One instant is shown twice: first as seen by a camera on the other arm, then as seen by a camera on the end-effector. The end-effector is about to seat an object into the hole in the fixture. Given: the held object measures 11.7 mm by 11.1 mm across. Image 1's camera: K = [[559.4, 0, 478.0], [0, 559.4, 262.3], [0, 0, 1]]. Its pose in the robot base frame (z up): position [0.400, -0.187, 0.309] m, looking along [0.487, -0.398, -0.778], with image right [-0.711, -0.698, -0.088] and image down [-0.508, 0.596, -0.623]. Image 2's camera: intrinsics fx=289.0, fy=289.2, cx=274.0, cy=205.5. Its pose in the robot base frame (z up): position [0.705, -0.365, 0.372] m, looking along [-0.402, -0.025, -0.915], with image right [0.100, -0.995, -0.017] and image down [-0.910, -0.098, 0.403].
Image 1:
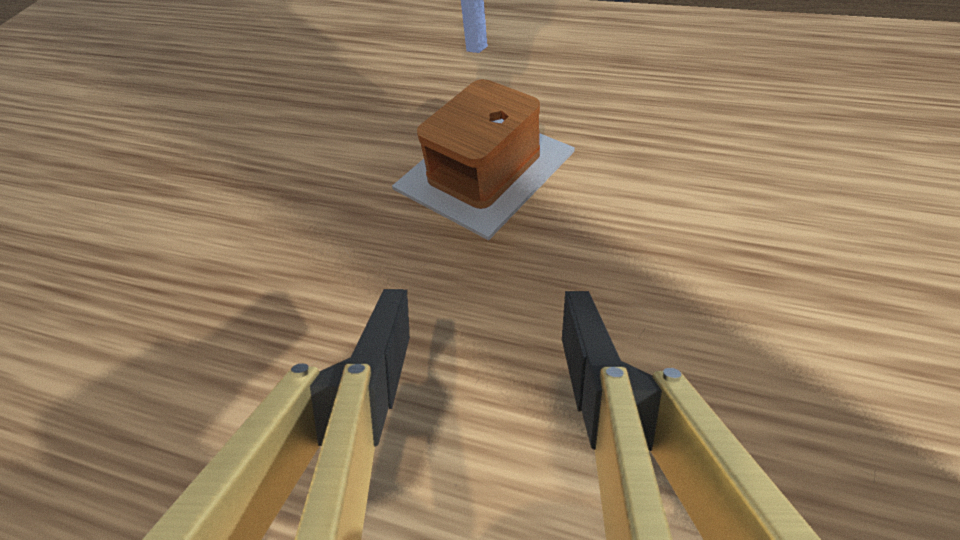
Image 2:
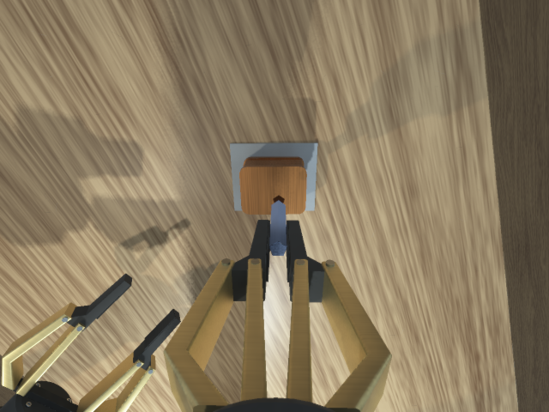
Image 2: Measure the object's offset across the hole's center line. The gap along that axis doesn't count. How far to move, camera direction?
11.6 mm away from the camera.
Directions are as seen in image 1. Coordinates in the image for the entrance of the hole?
(498, 116)
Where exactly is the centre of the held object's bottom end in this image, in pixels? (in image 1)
(476, 47)
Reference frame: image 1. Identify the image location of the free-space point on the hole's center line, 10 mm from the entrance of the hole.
(497, 102)
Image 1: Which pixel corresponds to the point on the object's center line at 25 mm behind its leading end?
(471, 1)
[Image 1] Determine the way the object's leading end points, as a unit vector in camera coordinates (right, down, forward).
[0.09, 0.62, 0.78]
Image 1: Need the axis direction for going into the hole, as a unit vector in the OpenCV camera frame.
[0.09, 0.62, 0.78]
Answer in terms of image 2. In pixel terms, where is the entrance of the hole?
(278, 200)
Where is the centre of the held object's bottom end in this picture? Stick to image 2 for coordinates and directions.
(278, 206)
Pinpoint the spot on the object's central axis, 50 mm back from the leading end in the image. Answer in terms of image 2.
(278, 236)
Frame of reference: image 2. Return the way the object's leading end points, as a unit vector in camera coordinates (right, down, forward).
[0.02, -0.40, 0.92]
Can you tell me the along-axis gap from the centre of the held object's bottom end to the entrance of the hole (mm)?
40.7 mm
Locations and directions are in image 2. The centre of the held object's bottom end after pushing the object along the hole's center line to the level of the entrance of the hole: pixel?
(278, 189)
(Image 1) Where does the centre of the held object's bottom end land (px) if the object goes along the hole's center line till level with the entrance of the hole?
(482, 110)
